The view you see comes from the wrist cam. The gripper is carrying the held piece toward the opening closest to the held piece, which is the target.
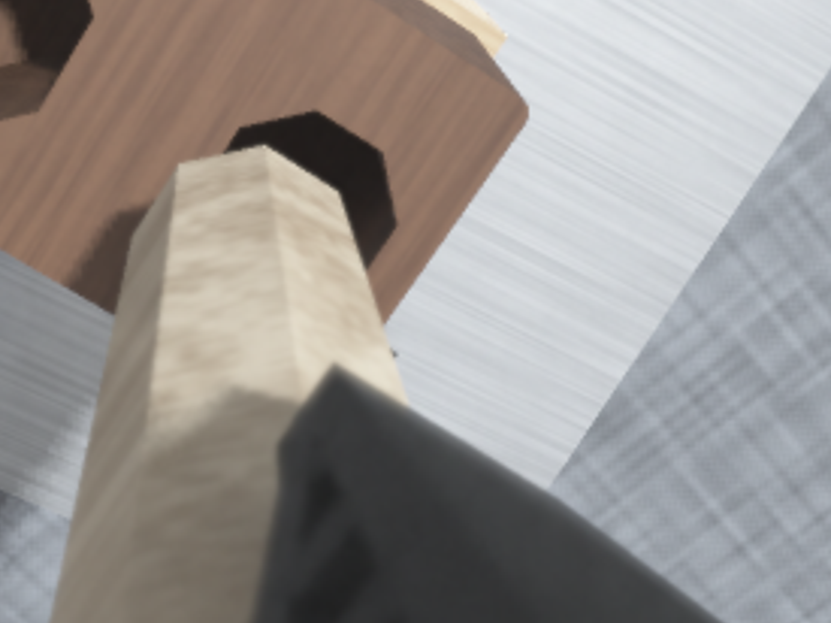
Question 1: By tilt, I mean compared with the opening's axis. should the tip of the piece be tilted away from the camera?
no
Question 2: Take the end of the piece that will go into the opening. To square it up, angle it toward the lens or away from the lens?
Toward the lens
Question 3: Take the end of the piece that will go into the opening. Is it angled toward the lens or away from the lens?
Away from the lens
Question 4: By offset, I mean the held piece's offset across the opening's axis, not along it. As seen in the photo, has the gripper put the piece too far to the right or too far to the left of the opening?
It has put it too far to the left.
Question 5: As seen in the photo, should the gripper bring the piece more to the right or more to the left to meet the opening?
It should bring it more to the right.
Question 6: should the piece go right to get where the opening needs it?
yes
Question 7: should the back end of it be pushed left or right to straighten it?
left
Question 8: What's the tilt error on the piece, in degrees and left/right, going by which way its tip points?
2° left
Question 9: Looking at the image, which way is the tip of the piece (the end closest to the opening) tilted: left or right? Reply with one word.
left
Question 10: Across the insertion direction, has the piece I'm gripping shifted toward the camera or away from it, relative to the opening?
It has shifted toward the camera.
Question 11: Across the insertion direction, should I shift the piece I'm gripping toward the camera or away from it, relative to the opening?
I should shift it away from the camera.
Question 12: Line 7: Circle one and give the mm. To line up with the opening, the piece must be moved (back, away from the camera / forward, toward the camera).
Back, away from the camera, 4.1 mm
